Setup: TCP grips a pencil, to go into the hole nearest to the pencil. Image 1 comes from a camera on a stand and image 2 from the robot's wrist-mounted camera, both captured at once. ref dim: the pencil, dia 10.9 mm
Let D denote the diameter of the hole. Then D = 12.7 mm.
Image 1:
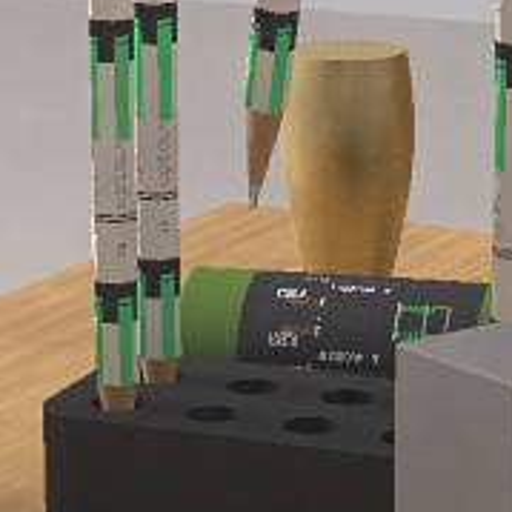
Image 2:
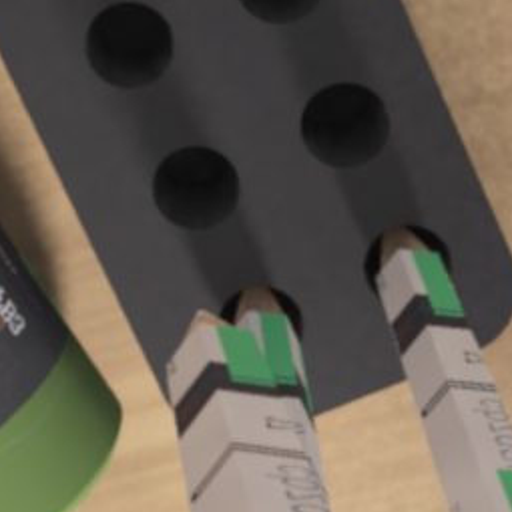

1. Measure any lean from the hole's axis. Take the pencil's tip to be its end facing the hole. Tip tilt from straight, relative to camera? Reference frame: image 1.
11.0° away from the camera.
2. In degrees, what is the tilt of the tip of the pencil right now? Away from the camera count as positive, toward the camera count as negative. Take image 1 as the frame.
+11.0°
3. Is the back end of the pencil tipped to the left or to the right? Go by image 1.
right
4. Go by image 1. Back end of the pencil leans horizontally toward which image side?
Right
